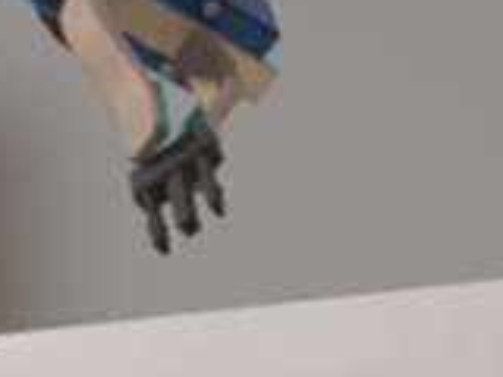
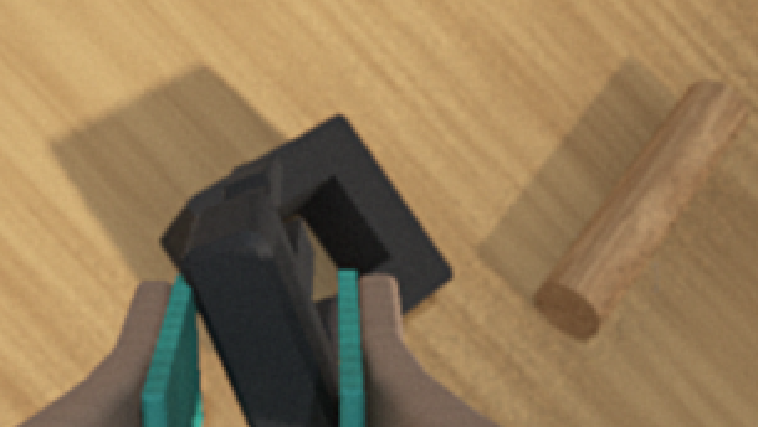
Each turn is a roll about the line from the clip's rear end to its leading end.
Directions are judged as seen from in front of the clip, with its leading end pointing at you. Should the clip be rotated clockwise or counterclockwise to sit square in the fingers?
Counterclockwise
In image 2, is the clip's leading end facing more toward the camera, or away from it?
Away
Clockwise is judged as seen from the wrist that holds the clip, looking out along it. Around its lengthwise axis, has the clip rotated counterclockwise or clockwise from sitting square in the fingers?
Counterclockwise
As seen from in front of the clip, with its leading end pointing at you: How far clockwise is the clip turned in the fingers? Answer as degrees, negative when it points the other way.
+19
